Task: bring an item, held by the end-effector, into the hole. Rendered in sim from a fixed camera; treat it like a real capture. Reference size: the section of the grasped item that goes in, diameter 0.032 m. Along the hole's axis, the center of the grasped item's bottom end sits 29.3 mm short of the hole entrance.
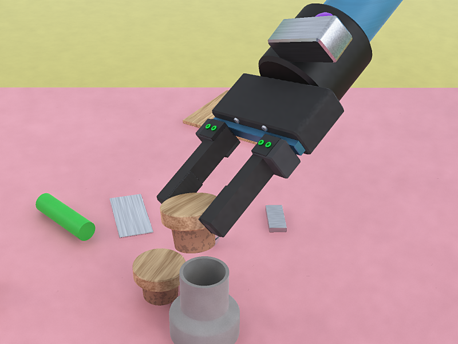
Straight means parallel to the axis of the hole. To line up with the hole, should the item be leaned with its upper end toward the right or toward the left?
Its upper end should be leaned toward the right.

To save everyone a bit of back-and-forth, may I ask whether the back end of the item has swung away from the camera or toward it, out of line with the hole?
Away

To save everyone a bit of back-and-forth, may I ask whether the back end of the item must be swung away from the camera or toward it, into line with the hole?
Toward

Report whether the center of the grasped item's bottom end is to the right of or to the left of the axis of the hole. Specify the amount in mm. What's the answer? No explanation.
Left, 7 mm

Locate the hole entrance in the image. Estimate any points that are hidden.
(204, 271)

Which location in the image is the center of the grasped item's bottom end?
(195, 244)

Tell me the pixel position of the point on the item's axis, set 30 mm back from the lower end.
(190, 206)

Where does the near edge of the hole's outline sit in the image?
(204, 285)

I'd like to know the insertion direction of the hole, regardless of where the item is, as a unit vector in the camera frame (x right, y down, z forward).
[-0.01, 0.86, 0.51]

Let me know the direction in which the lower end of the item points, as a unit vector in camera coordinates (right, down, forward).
[0.08, 0.94, 0.33]

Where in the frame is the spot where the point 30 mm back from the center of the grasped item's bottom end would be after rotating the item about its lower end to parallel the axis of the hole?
(194, 210)

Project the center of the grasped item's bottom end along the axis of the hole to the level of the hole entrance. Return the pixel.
(195, 275)

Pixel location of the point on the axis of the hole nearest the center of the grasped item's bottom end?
(204, 240)

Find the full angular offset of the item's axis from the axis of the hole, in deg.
13°
